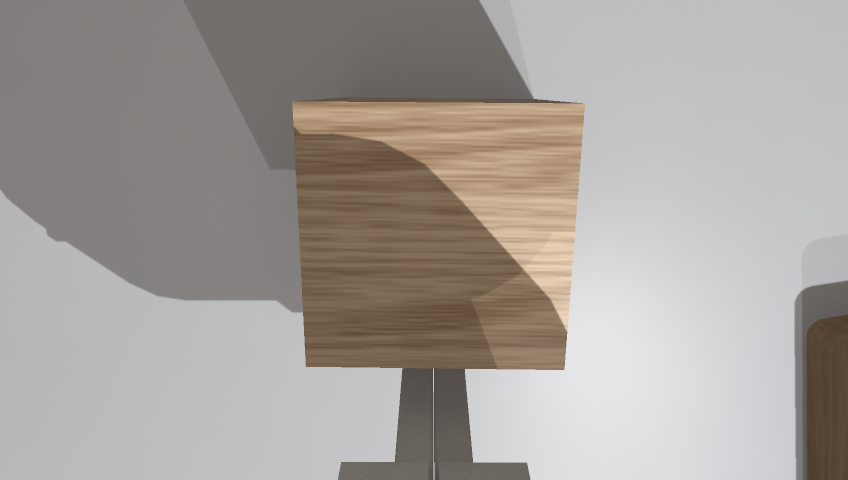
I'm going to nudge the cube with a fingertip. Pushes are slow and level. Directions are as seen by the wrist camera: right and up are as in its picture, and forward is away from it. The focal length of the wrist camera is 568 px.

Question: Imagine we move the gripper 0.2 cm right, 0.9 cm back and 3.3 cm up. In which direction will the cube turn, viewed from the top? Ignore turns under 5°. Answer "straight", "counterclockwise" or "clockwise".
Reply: straight
